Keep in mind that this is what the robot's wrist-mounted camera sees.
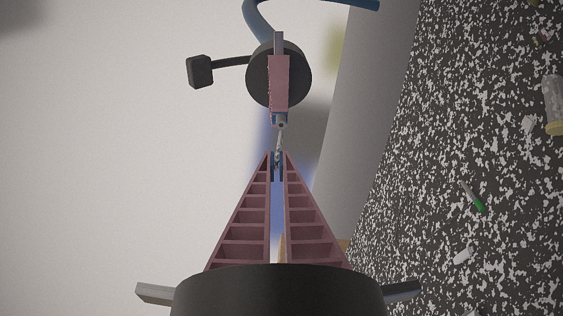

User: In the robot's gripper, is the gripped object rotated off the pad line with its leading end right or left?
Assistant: right

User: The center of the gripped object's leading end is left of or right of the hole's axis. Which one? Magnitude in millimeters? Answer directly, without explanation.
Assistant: 0 mm

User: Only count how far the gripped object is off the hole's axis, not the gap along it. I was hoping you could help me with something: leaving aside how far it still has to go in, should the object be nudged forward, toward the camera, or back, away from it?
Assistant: forward

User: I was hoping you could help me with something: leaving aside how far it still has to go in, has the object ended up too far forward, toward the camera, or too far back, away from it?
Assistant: back

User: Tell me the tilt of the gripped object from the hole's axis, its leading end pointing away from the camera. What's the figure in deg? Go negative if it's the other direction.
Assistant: 8

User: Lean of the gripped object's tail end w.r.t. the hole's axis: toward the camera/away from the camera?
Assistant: toward

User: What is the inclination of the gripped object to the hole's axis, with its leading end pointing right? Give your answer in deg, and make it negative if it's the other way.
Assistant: 4

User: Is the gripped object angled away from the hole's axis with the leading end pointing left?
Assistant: no
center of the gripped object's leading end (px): (281, 132)
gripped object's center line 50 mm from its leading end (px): (276, 163)
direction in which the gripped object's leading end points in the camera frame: [0.06, -0.49, 0.87]
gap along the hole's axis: 8 mm
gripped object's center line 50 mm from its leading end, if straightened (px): (282, 171)
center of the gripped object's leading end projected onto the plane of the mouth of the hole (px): (281, 126)
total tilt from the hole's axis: 9 degrees
